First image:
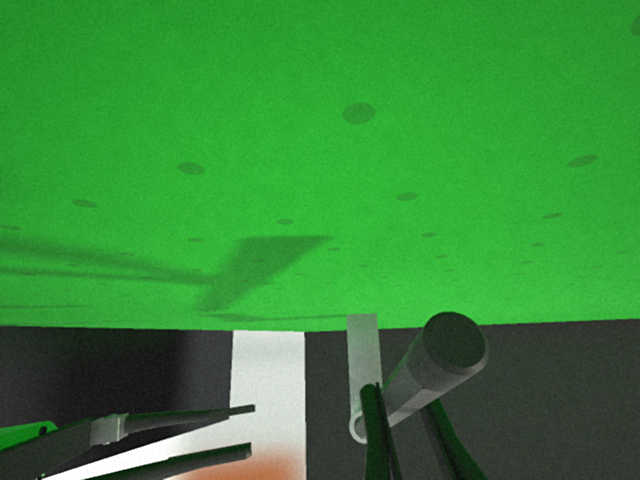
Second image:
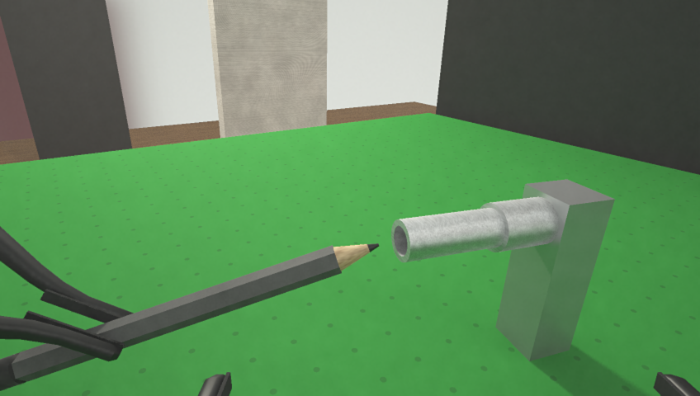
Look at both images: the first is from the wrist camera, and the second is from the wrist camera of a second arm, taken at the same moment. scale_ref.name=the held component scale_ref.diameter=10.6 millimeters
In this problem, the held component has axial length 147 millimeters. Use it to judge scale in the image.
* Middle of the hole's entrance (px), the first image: (363, 426)
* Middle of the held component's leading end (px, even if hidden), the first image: (362, 431)
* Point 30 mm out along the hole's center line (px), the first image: (361, 443)
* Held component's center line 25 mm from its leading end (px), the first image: (367, 425)
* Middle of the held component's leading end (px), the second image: (378, 244)
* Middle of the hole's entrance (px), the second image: (400, 240)
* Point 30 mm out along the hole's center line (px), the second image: (322, 252)
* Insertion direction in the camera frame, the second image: [0.94, -0.10, 0.31]
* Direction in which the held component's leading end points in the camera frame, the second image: [0.95, -0.32, 0.03]
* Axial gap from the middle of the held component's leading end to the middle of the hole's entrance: 8.9 mm
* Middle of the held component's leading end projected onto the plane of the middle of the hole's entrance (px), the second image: (401, 241)
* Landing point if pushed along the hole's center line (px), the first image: (362, 427)

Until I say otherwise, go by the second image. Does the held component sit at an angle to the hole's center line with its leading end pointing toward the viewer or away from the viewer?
Toward

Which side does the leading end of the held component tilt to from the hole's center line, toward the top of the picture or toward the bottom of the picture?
Up

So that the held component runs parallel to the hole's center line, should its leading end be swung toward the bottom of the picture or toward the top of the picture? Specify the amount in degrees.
11° down

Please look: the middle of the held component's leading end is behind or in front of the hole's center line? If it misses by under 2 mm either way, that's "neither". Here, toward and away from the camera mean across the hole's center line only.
neither

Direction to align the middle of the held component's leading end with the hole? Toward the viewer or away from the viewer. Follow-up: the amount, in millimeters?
0.5 mm away

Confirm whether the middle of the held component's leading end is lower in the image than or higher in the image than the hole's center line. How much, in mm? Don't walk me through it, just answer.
0.2 mm lower

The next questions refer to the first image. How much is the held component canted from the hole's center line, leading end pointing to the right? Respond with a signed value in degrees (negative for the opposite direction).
-9
